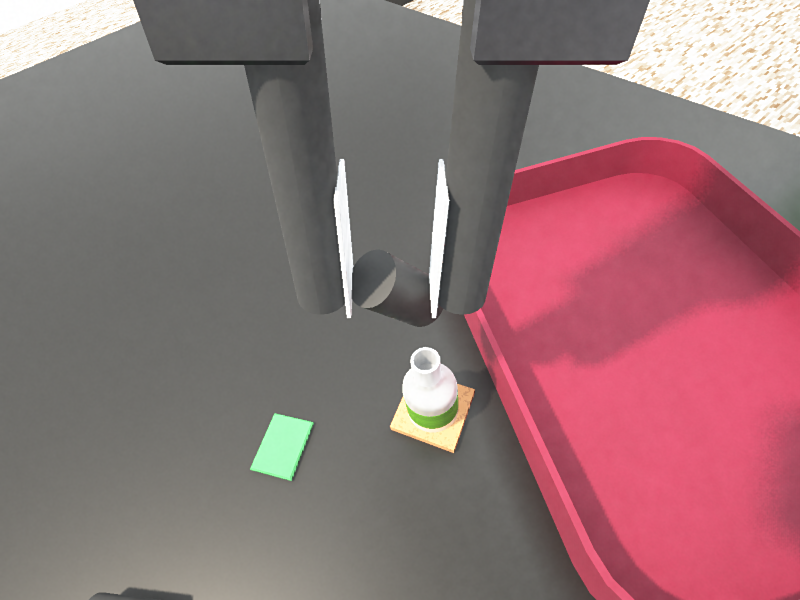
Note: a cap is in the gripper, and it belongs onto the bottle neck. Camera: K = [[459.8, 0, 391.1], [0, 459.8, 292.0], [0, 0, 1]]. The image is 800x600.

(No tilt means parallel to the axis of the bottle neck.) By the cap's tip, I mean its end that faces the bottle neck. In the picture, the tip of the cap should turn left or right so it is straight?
left

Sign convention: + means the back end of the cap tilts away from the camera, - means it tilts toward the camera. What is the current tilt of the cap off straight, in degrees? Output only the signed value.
-15

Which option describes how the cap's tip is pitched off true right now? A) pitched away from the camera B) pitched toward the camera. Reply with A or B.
A
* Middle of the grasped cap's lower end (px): (423, 301)
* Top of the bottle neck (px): (425, 359)
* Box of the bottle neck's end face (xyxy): [410, 347, 439, 373]
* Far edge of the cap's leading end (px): (416, 279)
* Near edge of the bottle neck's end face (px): (427, 372)
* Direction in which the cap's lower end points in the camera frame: [0.59, 0.25, 0.76]
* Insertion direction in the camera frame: [0.14, 0.61, 0.78]
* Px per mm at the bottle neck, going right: 2.9
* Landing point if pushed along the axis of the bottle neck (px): (431, 357)
